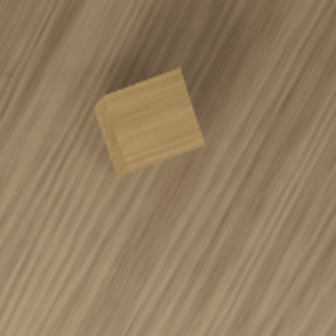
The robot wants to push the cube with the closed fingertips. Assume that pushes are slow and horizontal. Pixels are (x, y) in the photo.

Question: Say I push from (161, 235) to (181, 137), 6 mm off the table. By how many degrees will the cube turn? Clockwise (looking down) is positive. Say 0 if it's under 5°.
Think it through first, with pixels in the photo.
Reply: In the photo, it goes mostly up.
The center of mass is at (146, 125). Projected to the push's height, it's at (142, 128).
The push's line passes right of the center of mass.
Pushing up, right of the center of mass, turns it counterclockwise.
Answer: -34
